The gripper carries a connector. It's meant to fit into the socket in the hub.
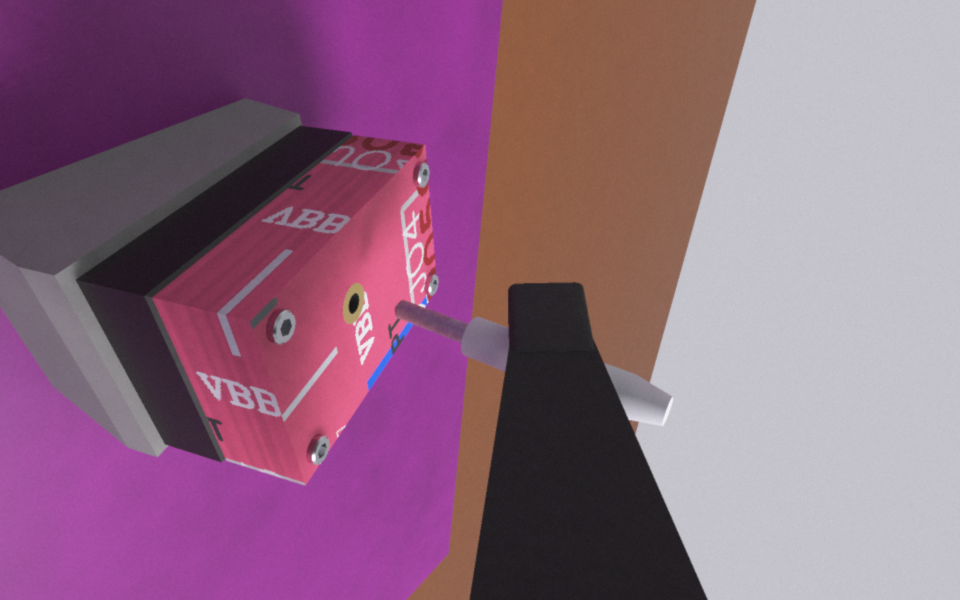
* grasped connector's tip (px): (398, 308)
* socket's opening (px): (353, 303)
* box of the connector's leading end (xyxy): [394, 301, 402, 314]
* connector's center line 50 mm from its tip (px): (629, 396)
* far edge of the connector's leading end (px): (401, 308)
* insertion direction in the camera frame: [-0.94, -0.19, 0.28]
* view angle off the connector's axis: 58°
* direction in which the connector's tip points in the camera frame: [-0.86, -0.30, 0.42]

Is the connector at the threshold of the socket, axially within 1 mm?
no
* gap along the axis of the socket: 11 mm
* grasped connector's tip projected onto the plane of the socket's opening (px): (351, 297)
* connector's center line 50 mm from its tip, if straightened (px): (642, 359)

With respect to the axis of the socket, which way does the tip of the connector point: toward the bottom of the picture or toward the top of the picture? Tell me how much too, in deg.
up, 8°

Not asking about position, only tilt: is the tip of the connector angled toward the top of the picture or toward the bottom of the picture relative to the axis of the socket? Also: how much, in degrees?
up, 8°

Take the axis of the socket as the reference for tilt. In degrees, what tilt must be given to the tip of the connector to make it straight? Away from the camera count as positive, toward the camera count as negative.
-9°

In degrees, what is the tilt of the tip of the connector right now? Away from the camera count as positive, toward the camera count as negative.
+9°

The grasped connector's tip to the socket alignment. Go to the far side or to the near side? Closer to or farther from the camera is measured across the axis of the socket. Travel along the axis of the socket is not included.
far side

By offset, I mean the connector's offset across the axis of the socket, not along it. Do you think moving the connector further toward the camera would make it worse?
Yes

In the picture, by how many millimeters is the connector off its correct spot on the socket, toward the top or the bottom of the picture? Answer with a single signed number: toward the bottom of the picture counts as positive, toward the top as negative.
-1 mm

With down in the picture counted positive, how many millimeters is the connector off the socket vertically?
-1 mm
